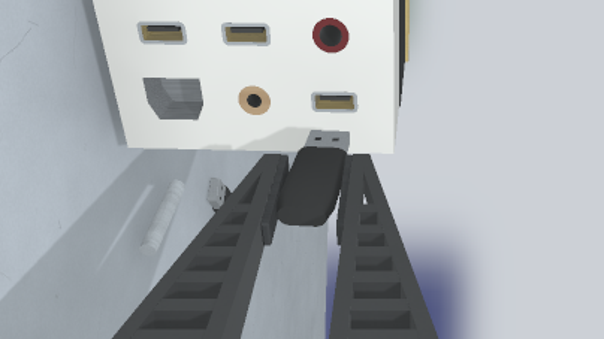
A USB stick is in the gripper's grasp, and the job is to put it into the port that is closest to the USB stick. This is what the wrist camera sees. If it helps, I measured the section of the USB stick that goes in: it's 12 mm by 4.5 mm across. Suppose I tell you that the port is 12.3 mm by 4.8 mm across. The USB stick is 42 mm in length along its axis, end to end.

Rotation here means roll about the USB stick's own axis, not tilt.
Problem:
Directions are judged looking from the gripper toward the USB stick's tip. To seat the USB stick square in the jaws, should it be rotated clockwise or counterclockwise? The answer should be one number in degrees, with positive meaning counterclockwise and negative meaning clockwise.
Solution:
0.0
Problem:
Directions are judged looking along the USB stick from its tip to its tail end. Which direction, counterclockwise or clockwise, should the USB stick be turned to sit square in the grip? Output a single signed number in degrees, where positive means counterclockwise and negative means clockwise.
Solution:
0.0
